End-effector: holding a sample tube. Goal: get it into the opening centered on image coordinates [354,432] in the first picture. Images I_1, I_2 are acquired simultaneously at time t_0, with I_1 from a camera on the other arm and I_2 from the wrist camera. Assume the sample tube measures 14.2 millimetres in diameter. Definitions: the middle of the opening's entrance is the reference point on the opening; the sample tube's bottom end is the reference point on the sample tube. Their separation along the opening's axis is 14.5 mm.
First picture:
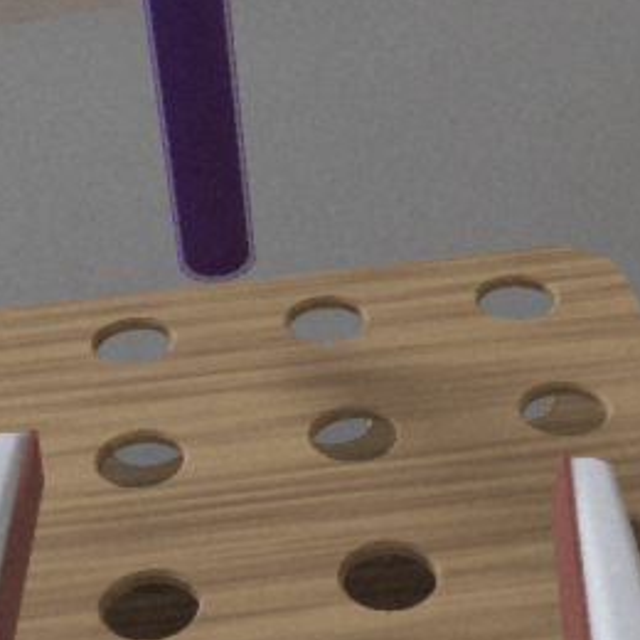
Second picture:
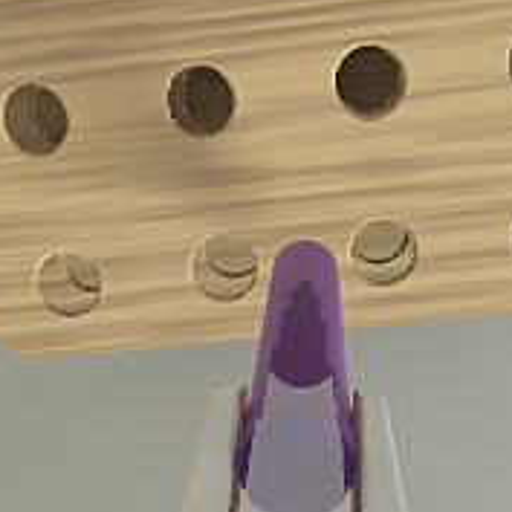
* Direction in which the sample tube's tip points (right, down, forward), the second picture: [0.02, -0.39, 0.92]
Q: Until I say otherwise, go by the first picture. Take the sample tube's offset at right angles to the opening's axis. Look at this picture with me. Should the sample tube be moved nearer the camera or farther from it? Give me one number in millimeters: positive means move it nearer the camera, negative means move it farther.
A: +35 mm
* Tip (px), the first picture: [217, 265]
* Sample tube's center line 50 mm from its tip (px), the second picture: [302, 345]
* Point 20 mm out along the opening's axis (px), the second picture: [186, 107]
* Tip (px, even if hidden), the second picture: [305, 271]
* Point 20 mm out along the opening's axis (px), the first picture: [350, 335]
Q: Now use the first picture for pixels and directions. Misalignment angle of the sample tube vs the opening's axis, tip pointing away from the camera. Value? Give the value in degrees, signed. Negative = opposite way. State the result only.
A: -1.1
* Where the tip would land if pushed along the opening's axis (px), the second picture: [306, 257]
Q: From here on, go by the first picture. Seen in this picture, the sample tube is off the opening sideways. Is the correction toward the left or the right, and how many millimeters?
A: Toward the right, 22 mm
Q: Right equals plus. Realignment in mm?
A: 22 mm
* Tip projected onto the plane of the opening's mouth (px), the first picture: [224, 331]
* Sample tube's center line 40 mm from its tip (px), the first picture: [192, 56]
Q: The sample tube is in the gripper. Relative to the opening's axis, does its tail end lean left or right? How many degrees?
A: Left, 0.7°
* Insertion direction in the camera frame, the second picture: [0.03, -0.37, 0.93]
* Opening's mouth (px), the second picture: [199, 101]
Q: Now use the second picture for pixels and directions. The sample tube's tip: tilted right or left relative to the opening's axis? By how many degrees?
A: Left, 0.8°
